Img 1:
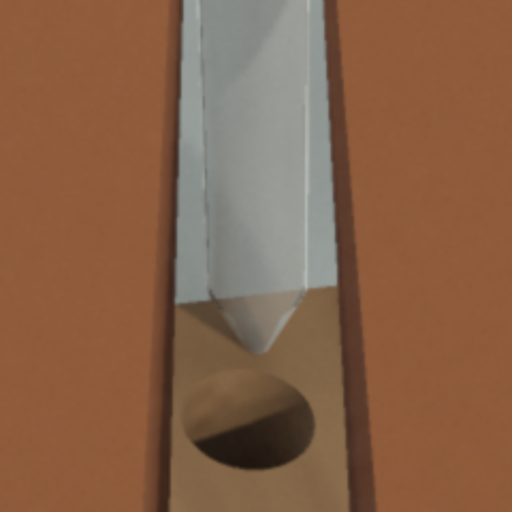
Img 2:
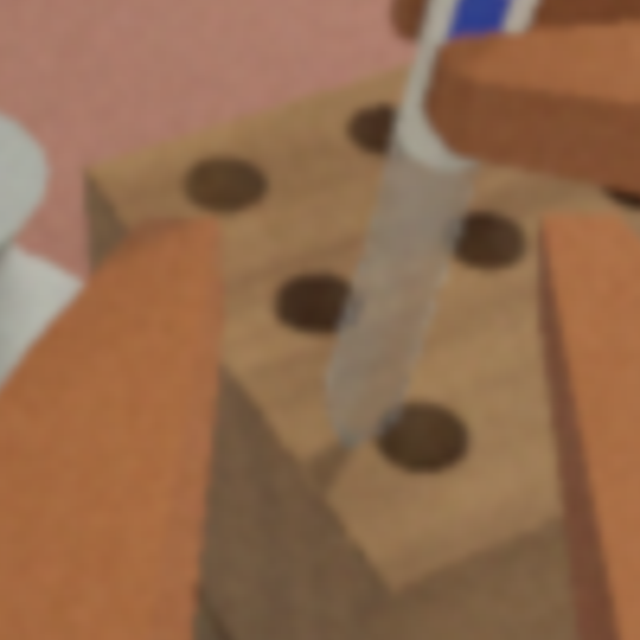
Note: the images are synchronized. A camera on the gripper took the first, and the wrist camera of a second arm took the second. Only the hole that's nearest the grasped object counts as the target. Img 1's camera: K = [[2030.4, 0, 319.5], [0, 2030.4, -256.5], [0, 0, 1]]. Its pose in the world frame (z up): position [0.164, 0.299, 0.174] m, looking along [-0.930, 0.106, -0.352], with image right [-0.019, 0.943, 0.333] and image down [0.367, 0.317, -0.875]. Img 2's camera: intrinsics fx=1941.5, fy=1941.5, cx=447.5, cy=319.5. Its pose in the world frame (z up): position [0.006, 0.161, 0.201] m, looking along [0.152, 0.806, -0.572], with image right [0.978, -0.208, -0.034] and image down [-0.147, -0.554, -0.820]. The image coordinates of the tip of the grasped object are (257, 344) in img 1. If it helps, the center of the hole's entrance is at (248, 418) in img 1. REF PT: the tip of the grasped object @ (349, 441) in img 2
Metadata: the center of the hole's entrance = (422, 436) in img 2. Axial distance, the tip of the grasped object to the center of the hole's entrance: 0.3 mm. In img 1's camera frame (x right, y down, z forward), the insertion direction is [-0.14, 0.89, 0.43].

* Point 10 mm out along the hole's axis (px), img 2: (428, 374)
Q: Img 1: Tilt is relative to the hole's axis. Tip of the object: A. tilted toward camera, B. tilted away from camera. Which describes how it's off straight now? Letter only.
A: B
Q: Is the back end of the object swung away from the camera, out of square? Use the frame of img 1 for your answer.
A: No
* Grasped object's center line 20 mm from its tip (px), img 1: (255, 166)
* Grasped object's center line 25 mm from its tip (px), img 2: (392, 298)
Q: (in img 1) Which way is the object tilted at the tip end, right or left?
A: Right
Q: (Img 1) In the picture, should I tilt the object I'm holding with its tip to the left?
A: Yes
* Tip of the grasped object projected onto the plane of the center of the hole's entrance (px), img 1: (257, 347)
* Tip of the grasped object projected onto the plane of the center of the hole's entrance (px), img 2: (349, 442)
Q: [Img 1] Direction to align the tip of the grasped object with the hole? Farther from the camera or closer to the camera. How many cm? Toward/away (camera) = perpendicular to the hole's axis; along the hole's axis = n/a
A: 0.80 cm closer
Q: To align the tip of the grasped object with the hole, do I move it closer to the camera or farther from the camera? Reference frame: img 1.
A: Closer
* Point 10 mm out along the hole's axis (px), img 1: (264, 321)
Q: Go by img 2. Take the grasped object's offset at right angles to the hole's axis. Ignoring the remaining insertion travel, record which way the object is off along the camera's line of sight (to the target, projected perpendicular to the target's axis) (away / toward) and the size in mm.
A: Toward, 1.8 mm
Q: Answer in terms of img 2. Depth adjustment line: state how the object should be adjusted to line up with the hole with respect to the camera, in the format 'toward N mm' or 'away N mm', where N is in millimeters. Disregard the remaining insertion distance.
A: away 1.8 mm
